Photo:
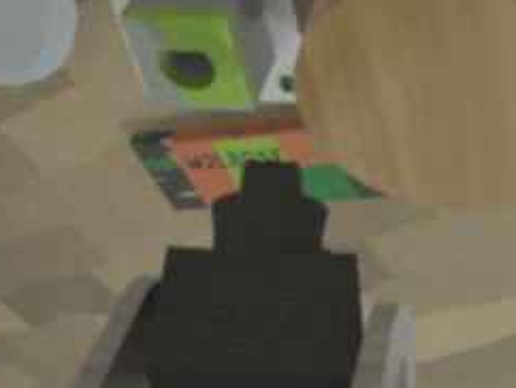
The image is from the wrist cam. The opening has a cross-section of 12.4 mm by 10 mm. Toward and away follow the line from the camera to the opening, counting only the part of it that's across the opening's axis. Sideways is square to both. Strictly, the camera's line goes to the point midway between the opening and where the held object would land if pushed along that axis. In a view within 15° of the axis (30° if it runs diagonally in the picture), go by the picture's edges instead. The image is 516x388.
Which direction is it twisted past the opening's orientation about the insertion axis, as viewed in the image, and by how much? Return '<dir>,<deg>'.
clockwise,11
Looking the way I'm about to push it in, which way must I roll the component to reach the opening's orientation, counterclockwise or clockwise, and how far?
Counterclockwise, 11°.
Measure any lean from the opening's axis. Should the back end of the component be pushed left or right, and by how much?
Left, 7°
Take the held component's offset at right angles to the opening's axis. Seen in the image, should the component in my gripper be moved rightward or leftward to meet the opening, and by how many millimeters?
Leftward, 22.9 mm
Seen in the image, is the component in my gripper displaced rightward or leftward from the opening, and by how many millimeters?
Rightward, 22.9 mm
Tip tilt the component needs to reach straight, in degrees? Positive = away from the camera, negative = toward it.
-17°
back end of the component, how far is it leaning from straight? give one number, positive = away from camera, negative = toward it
-17°
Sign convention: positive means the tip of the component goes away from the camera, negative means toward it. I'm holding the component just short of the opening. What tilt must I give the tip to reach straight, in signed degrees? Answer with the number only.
-17
